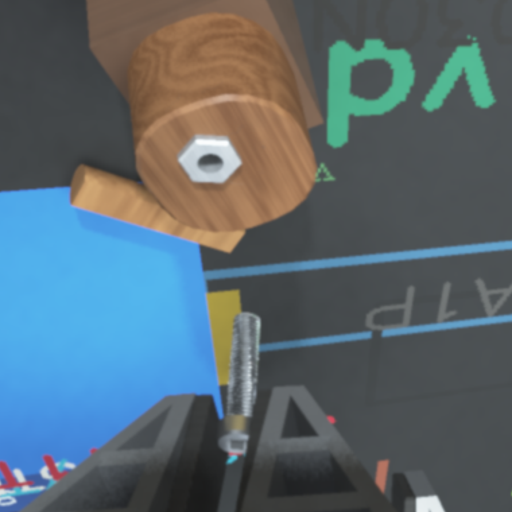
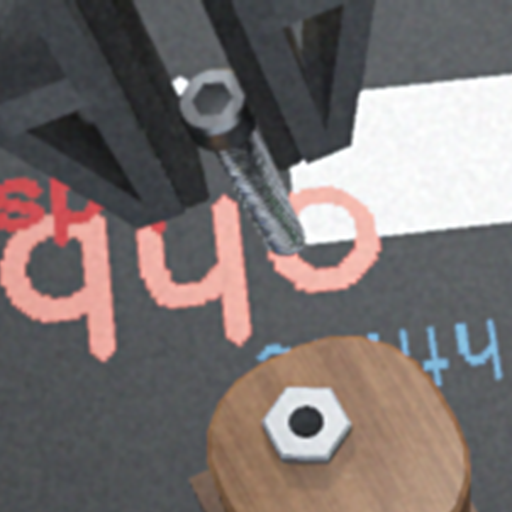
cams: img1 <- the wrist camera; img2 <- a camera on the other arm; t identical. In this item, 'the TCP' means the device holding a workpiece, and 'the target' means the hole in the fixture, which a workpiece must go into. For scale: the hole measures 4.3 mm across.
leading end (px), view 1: x=247, y=319
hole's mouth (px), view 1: x=210, y=163
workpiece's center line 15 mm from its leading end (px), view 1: x=240, y=404
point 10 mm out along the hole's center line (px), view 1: x=217, y=206
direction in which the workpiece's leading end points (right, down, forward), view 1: [-0.06, -0.85, 0.53]
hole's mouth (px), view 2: x=306, y=421
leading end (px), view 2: x=287, y=240
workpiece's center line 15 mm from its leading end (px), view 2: x=236, y=145
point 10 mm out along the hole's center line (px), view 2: x=297, y=379
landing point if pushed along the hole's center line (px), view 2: x=319, y=411
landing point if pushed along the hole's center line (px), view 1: x=220, y=157
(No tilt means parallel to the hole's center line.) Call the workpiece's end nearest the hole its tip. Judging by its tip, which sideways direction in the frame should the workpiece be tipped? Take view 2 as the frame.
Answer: Left
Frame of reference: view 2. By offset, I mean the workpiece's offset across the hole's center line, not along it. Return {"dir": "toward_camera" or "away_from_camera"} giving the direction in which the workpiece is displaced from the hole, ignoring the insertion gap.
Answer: {"dir": "away_from_camera"}
